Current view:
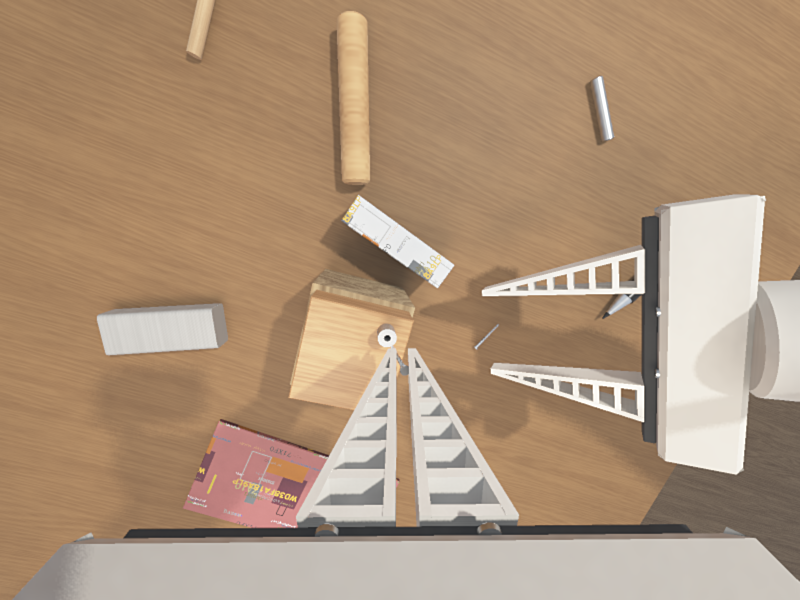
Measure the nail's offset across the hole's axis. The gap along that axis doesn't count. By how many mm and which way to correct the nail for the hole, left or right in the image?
1.4 mm left
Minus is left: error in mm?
1.4 mm
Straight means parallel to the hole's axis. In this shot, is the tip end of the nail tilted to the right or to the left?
It's tilted to the left.
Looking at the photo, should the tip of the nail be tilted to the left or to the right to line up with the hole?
To the right.
